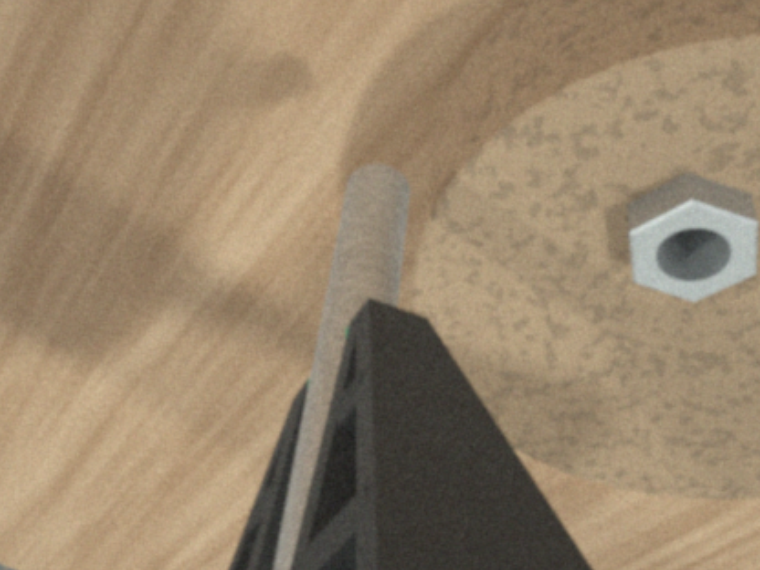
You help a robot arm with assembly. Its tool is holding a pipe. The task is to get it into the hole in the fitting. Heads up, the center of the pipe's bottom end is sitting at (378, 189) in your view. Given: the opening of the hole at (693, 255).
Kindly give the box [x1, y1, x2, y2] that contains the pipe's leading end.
[347, 163, 409, 214]

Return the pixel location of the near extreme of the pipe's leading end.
(375, 163)

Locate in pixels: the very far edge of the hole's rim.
(688, 281)

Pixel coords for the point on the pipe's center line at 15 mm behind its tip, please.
(367, 265)

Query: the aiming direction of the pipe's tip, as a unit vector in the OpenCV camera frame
[0.11, -0.68, 0.73]

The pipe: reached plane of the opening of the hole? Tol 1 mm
yes

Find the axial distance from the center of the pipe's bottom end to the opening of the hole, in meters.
0.0004 m

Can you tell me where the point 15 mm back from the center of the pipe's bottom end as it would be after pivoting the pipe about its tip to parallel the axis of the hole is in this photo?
(361, 266)

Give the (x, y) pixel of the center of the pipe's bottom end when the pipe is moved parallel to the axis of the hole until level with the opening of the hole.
(378, 187)

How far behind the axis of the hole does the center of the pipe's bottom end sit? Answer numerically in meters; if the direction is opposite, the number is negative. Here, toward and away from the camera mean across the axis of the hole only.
-0.0103

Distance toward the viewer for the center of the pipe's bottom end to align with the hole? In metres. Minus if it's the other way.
-0.0103

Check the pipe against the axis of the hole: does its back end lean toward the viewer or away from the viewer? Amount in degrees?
toward, 1 deg

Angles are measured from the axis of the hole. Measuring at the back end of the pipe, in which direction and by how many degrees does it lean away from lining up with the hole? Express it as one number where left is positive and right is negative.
-3°
